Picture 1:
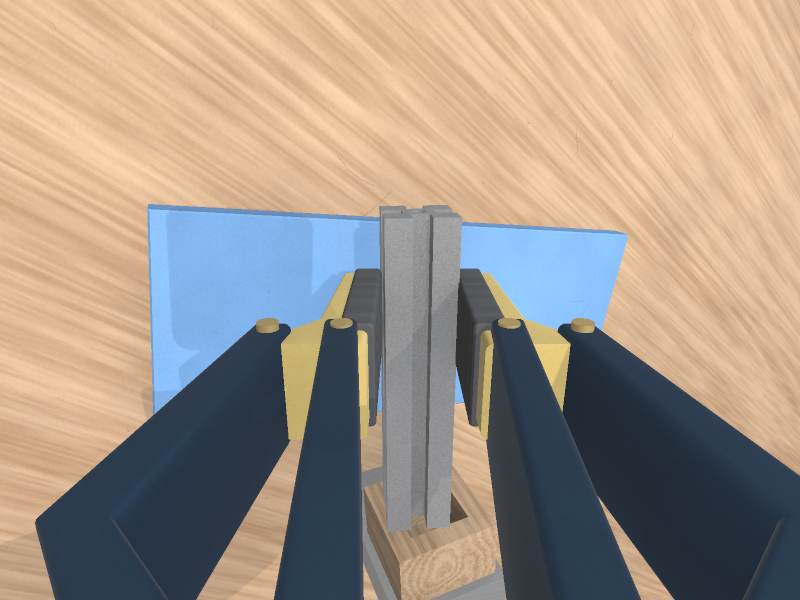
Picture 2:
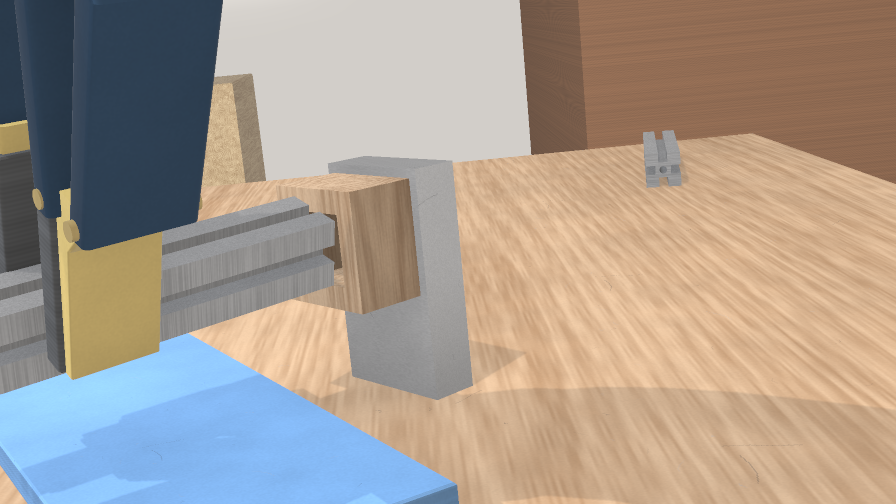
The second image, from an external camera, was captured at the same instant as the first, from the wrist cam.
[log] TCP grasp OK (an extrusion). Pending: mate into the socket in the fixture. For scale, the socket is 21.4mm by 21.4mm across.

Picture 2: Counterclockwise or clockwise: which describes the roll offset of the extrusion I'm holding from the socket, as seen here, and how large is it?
Clockwise, 16°.
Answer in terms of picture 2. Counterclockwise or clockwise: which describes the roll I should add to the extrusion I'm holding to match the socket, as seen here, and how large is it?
Counterclockwise, 16°.
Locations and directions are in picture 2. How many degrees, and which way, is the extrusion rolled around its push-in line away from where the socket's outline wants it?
16° clockwise.
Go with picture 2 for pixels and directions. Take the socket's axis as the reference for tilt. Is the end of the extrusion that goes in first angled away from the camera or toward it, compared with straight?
toward
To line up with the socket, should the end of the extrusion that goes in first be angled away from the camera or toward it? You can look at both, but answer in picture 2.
away
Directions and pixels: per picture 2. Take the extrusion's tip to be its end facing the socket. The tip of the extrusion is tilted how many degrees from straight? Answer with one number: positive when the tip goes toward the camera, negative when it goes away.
+4°
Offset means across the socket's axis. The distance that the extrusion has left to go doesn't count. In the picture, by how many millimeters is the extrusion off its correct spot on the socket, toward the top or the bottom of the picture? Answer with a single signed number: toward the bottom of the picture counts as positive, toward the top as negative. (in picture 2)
-2 mm
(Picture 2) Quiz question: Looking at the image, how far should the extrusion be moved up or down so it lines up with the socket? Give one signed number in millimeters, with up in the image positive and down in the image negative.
-2 mm
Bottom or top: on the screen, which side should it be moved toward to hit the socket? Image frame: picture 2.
bottom
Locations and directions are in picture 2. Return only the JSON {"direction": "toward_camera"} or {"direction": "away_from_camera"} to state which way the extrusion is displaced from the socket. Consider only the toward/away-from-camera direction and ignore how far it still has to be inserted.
{"direction": "toward_camera"}
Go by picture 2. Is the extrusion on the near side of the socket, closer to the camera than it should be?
Yes
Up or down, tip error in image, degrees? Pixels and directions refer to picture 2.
Up 2°
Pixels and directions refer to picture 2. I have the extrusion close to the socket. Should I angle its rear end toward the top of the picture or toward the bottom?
Top
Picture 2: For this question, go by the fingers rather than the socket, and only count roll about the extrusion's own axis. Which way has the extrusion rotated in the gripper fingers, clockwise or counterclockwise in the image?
Counterclockwise
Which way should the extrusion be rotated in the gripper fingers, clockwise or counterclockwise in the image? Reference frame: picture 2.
Clockwise
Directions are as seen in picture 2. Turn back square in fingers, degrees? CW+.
+6°
